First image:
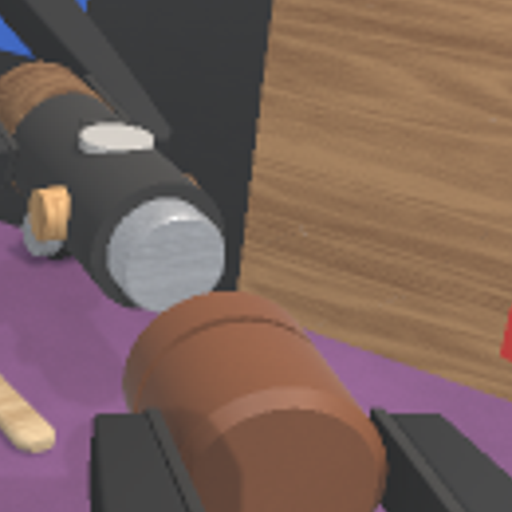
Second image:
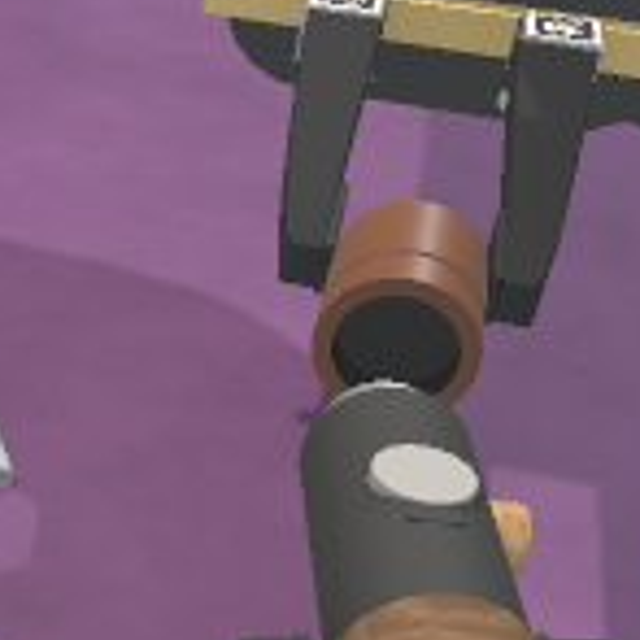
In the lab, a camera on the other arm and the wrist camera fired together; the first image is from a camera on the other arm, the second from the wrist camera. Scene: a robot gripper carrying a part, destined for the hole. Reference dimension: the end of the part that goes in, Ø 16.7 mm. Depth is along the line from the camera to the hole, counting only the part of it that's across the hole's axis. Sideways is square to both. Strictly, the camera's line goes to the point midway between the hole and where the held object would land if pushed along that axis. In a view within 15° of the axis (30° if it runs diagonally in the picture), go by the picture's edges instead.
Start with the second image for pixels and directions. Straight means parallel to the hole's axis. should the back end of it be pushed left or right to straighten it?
left
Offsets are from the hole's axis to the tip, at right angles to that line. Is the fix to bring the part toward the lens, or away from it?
Away from the lens, 4 mm.
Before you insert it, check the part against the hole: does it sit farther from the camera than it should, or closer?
Closer
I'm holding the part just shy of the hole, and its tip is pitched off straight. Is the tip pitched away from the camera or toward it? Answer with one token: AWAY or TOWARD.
AWAY
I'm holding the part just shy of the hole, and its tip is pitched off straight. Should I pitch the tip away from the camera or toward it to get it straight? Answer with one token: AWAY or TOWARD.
TOWARD
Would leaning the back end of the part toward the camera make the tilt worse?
Yes
